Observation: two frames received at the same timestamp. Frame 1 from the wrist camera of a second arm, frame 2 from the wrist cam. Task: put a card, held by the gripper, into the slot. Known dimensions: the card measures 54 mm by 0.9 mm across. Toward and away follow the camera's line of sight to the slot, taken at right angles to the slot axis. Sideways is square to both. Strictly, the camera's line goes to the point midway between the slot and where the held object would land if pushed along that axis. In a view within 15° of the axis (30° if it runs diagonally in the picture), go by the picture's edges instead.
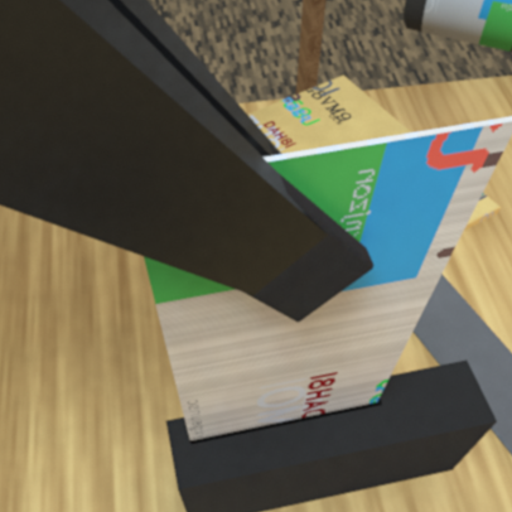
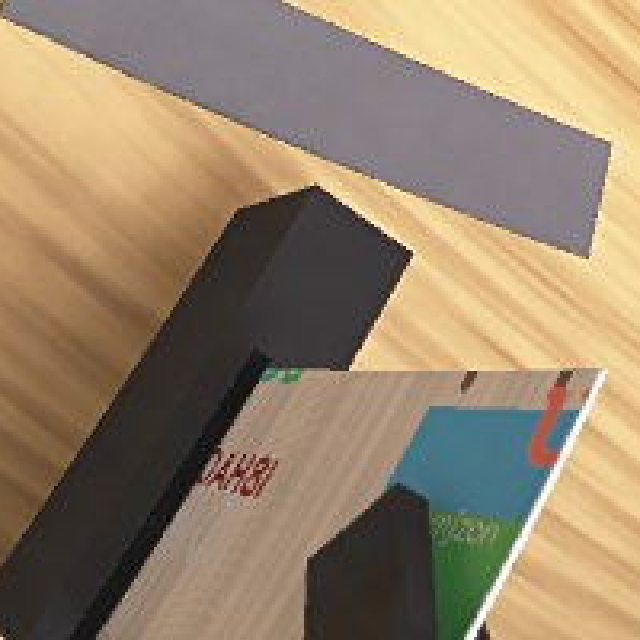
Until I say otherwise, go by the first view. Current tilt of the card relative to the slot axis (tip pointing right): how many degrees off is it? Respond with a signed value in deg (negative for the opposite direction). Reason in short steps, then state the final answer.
Tip at (284, 419)
50 mm back along its center line: (301, 312)
If it were straight, that would be at (299, 303)
The difference has a component of 3.6 px right
At about 5.14 px/mm, that's 3.6 / 5.14 = 0.7 mm
Its rear end leans asin(0.7 / 50) = 1° that way, so its tip points left
Final answer: -1
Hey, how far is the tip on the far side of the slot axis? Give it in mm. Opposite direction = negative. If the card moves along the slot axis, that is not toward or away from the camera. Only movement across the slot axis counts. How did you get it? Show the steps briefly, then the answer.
The first view: tip at (284, 419), slot at (286, 419)
The second view: tip at (182, 510), slot at (172, 498)
Let g be the gap along the axis, d the offset away from the first view's camera, and s the offset to the right in the first view
s ≈ -0.6 mm
In the first view it looks -0.3 mm out along the axis: 0.46 g + 0.89 d = -0.3
In the second view it looks 1.8 mm out along the axis: 0.32 g - 0.74 d + 0.59 s = 1.8
Solving: g = 2.7 mm, d = -1.7 mm
Final answer: -1.7
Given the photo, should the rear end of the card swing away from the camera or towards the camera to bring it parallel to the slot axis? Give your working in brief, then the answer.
If it were straight, the card would be seen about 27° from end-on
It's seen about 25° from end-on
Its rear end leans 27 - 25 = 2° towards the camera, so its tip points away from the camera
Final answer: Away
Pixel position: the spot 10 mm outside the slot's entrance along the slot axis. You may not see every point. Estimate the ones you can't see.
(289, 402)
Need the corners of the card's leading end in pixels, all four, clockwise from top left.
(194, 436), (371, 400), (372, 403), (195, 439)
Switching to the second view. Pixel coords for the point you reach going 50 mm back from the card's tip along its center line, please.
(329, 553)
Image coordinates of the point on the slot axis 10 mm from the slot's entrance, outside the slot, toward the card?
(194, 503)
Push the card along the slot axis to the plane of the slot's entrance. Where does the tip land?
(176, 508)
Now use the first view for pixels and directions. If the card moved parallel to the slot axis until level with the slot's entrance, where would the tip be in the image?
(284, 424)
